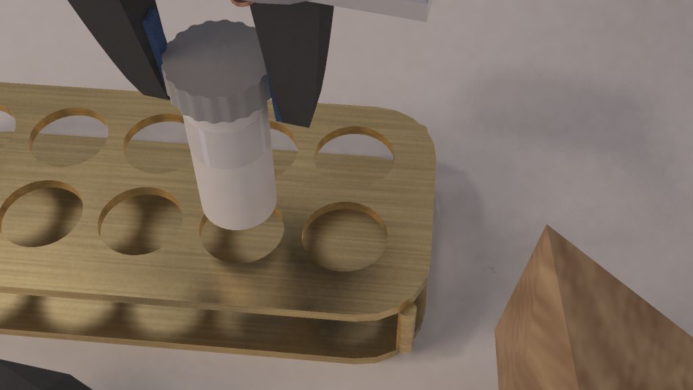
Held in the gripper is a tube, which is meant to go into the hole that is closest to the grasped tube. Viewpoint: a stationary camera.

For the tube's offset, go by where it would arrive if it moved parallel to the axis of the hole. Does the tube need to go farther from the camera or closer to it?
Closer to the camera, by 1.4 mm.
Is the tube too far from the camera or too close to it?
Too far from the camera, by 1.4 mm.
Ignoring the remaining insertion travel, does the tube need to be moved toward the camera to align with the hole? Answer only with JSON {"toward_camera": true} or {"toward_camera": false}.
{"toward_camera": true}
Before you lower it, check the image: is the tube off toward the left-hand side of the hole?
No
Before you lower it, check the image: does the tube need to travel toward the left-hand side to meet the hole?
Yes
